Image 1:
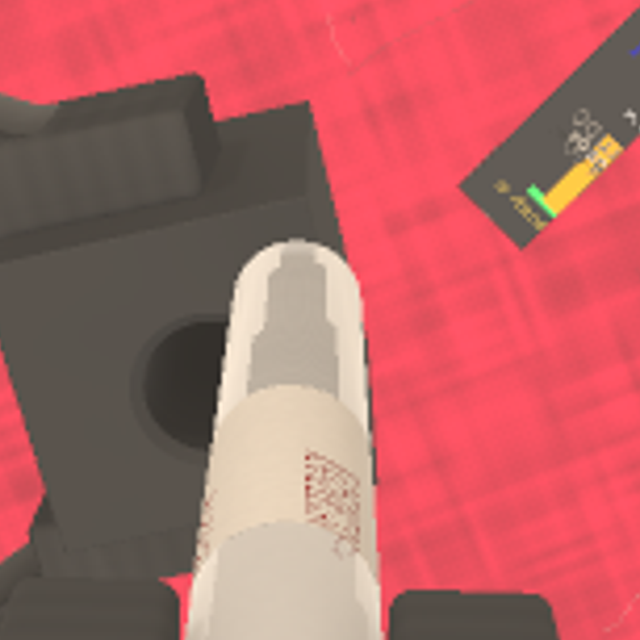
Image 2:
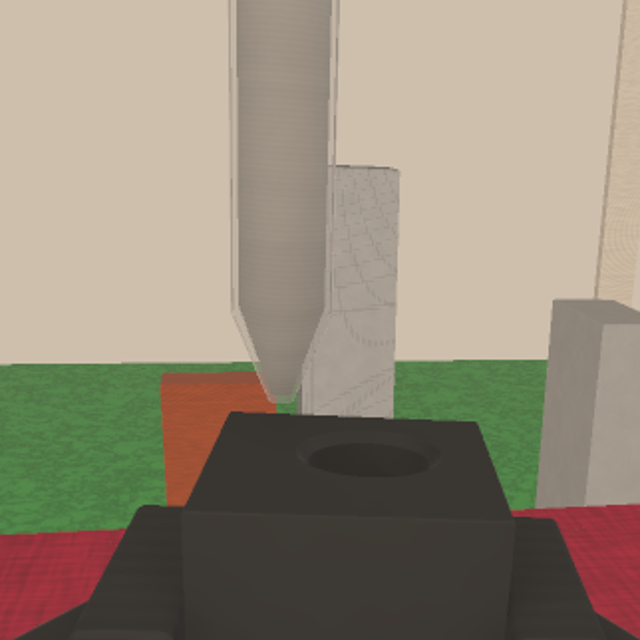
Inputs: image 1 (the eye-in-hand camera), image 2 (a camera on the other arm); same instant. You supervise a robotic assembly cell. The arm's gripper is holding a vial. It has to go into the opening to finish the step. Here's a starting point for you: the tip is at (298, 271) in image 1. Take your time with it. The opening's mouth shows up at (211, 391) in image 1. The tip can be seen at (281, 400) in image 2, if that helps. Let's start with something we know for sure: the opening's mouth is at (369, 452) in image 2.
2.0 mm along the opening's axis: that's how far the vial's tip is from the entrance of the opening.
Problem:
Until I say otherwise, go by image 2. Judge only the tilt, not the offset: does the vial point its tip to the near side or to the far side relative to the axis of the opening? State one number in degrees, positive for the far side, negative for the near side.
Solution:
0

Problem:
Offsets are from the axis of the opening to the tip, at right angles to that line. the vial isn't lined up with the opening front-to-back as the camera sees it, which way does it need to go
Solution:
forward, toward the camera
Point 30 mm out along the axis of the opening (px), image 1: (191, 526)
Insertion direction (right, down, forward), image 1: [-0.08, -0.38, 0.92]
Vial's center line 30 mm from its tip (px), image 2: (283, 94)
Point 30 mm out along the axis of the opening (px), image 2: (383, 123)
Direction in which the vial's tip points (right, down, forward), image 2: [-0.07, 0.94, 0.34]
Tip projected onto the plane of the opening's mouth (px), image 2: (280, 418)
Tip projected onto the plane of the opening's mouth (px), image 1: (298, 264)

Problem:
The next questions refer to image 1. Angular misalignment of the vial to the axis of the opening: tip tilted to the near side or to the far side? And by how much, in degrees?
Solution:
0°
